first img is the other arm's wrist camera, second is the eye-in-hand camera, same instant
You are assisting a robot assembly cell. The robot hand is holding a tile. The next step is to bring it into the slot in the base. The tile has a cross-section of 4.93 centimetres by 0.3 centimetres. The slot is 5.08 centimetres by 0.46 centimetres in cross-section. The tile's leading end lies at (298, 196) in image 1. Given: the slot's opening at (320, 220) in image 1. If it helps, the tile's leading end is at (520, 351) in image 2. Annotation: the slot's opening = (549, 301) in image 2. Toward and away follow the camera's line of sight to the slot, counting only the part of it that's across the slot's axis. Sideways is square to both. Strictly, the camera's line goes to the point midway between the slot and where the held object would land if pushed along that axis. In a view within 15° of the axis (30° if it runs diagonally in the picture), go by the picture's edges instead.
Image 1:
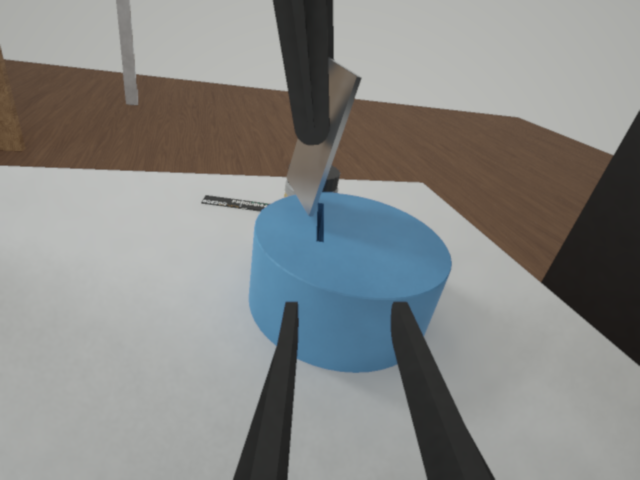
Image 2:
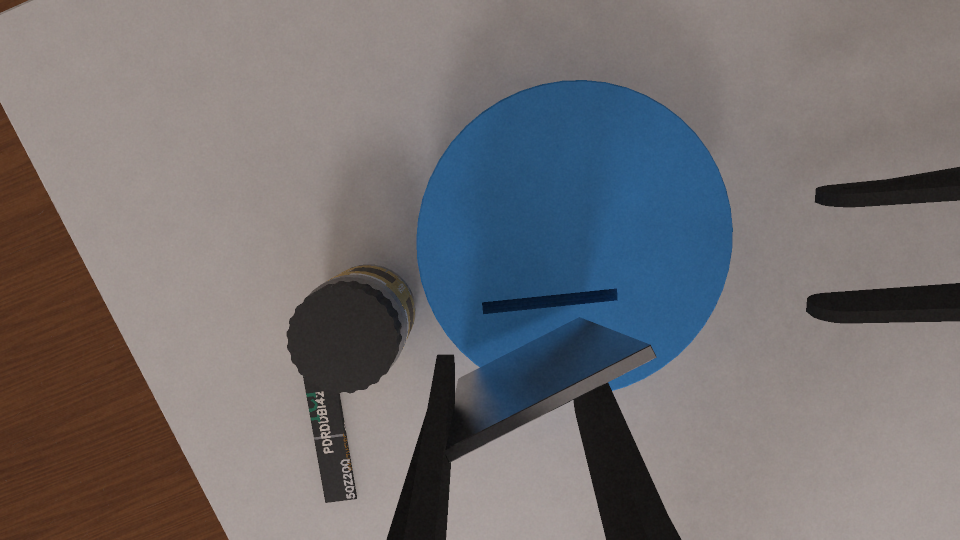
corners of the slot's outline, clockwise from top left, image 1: (317, 202), (324, 203), (324, 242), (316, 241)
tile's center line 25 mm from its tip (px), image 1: (310, 159)
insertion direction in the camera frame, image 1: [-0.16, 0.85, 0.51]
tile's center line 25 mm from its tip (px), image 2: (526, 362)
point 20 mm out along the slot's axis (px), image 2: (558, 312)
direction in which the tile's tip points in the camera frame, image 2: [0.00, 0.02, 1.00]
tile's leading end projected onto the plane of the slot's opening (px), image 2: (518, 345)
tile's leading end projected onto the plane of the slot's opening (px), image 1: (297, 207)

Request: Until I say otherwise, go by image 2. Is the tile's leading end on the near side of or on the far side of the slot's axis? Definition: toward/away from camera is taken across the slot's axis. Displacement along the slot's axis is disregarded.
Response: far side

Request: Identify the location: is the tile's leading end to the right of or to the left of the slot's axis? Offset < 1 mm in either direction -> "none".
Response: left

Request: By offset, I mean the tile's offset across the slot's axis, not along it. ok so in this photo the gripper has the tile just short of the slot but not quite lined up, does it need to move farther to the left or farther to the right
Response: farther to the right

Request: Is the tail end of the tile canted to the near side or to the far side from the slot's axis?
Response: near side

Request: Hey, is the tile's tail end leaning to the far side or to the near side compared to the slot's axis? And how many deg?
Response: 8° to the near side

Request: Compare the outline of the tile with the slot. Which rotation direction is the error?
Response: Counterclockwise

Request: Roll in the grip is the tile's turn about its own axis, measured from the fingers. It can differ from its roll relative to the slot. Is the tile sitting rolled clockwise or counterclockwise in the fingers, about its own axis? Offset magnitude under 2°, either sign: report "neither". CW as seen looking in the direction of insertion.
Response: counterclockwise
